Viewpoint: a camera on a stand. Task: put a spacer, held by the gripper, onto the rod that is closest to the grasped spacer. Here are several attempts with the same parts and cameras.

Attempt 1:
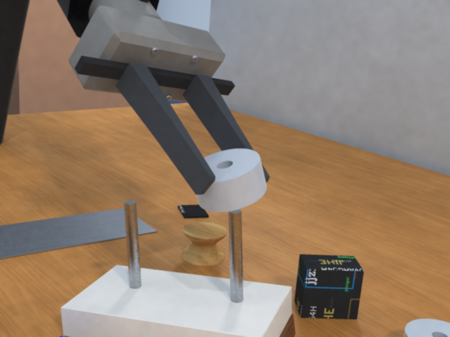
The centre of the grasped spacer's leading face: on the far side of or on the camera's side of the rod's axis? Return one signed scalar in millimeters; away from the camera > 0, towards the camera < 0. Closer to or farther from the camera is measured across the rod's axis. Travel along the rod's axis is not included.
+0.4
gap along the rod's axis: 10.6 mm

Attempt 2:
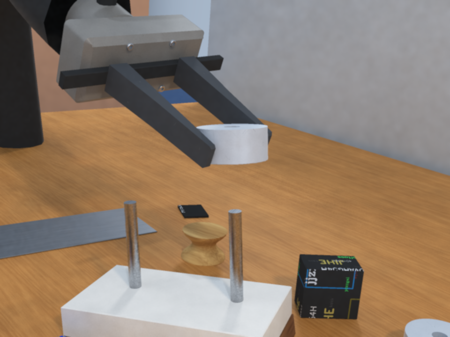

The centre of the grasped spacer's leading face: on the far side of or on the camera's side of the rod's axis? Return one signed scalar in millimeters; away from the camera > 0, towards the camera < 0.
+3.5
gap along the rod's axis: 30.5 mm

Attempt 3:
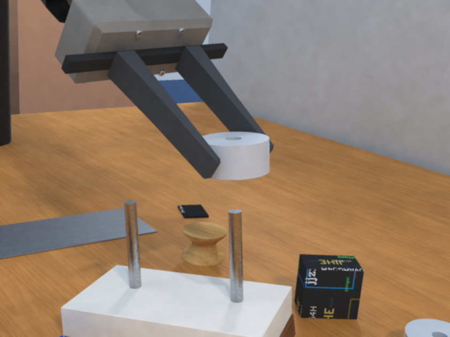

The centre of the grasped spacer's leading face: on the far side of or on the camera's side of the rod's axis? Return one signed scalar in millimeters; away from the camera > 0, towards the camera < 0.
0.0
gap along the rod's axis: 24.5 mm

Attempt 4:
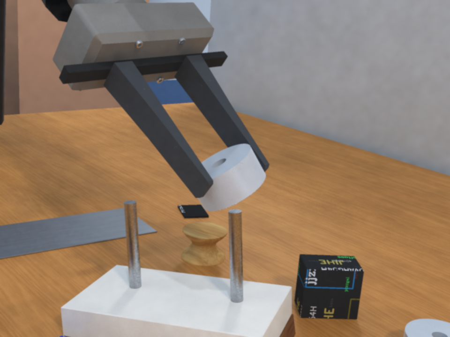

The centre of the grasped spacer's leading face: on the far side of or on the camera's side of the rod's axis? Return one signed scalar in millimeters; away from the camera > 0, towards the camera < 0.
0.0
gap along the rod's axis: 12.7 mm

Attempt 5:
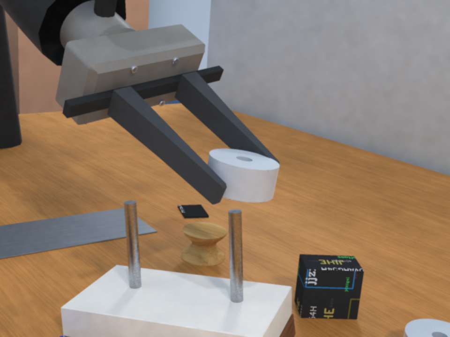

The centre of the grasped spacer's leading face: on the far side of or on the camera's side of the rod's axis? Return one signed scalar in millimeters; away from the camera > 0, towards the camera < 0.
+0.9
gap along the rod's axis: 12.5 mm

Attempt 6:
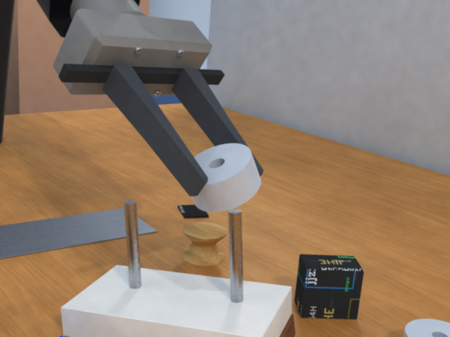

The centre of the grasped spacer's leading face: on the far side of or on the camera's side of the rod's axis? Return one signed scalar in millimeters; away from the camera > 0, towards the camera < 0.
0.0
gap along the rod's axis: 13.0 mm

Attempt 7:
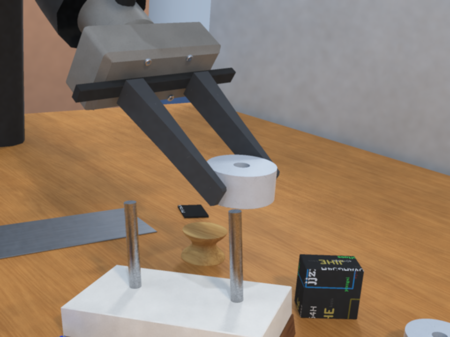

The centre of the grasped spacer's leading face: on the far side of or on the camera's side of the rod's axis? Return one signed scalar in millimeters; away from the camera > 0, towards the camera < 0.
+2.7
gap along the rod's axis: 8.4 mm
